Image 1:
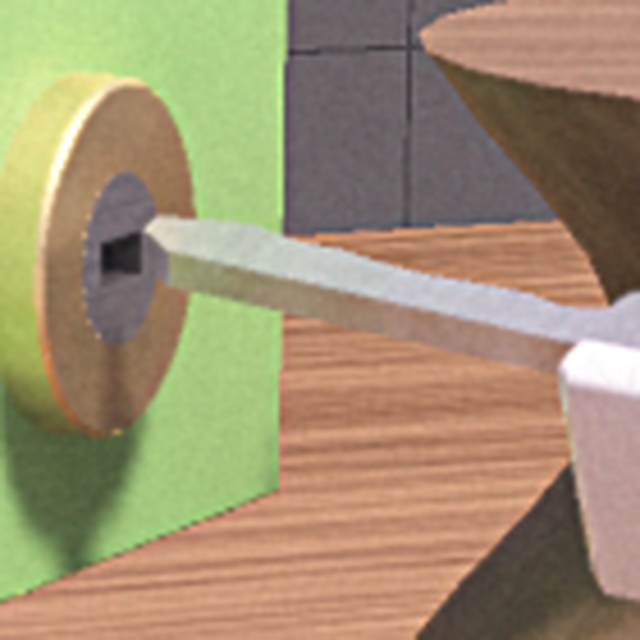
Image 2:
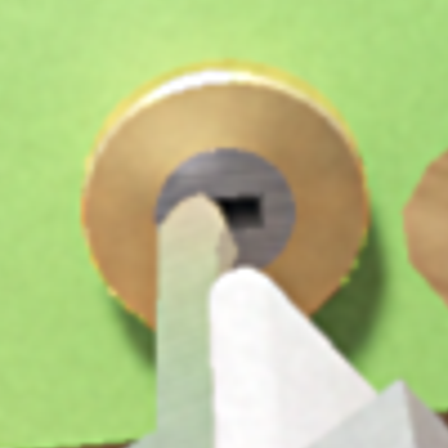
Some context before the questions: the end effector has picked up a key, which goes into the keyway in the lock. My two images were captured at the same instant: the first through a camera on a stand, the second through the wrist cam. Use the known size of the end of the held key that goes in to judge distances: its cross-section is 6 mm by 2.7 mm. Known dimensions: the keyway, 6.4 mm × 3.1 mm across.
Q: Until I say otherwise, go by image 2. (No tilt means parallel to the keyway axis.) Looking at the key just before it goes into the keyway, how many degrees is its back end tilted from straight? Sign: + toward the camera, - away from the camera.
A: -7°

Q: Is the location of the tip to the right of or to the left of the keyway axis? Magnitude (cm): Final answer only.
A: 0.2 cm left

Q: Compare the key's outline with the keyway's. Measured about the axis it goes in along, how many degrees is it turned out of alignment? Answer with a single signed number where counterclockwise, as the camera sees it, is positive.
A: +17 degrees

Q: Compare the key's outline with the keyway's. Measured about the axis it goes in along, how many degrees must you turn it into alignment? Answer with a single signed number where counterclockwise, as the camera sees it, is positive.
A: -17 degrees

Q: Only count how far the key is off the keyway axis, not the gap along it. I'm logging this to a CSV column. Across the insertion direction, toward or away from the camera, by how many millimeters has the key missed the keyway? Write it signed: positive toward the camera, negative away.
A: 2
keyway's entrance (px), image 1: (120, 258)
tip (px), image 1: (150, 241)
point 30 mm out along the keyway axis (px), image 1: (517, 295)
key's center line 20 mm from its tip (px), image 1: (411, 300)
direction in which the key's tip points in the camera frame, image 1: [-0.89, -0.26, 0.37]
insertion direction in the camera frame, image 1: [-0.90, -0.15, 0.41]
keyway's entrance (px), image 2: (225, 214)
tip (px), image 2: (197, 211)
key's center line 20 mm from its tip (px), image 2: (200, 334)
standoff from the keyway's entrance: 0.3 cm
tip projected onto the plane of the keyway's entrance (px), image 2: (197, 197)
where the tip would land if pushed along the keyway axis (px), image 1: (107, 237)

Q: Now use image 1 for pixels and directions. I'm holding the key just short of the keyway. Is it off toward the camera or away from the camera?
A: It's off toward the camera.

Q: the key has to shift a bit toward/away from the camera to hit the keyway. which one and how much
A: away, 2 mm
